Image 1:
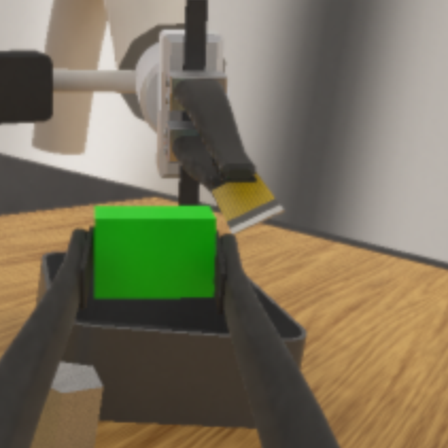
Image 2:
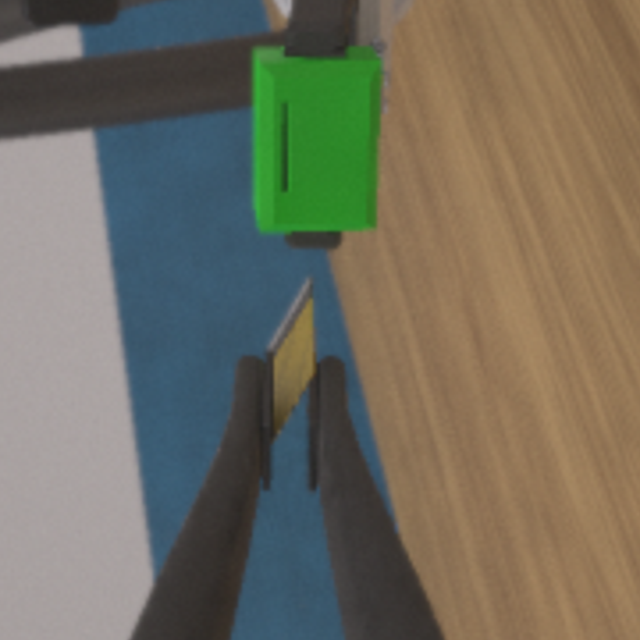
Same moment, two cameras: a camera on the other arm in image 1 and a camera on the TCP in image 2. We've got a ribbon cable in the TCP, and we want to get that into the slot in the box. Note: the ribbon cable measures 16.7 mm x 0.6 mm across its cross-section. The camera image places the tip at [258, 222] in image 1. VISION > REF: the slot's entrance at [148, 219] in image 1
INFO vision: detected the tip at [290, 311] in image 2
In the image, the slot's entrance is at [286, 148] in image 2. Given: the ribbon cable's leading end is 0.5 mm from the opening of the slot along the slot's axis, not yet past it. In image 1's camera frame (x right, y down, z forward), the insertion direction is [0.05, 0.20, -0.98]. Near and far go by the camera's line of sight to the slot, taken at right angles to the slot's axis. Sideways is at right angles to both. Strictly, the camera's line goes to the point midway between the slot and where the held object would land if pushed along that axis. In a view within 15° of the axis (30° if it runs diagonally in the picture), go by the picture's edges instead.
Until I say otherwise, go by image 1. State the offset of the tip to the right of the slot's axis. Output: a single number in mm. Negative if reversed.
28
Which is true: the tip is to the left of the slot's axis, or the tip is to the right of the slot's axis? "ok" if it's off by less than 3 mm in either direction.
right
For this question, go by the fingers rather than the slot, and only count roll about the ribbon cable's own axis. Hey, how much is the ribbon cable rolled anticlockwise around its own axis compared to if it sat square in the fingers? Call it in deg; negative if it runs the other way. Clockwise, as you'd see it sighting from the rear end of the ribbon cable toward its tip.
-28
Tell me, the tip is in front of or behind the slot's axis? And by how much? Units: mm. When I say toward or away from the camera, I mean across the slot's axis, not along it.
behind, 17 mm
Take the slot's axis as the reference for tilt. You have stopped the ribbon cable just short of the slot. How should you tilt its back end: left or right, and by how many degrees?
Left, 3°
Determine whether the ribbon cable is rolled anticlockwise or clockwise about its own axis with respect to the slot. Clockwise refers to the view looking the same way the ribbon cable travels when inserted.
clockwise
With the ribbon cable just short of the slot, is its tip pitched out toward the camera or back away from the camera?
Back away from the camera
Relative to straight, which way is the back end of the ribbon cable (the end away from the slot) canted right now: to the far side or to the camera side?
Camera side
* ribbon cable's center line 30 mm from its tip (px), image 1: [238, 190]
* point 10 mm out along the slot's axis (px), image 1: [145, 211]
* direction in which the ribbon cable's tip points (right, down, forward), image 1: [0.05, 0.29, -0.95]
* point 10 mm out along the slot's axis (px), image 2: [291, 163]
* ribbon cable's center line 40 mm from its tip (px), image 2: [289, 413]
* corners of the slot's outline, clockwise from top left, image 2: [283, 102], [289, 102], [288, 192], [282, 192]
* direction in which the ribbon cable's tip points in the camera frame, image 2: [0.01, -0.34, 0.94]
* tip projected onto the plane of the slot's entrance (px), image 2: [290, 310]
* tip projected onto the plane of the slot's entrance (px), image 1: [258, 223]
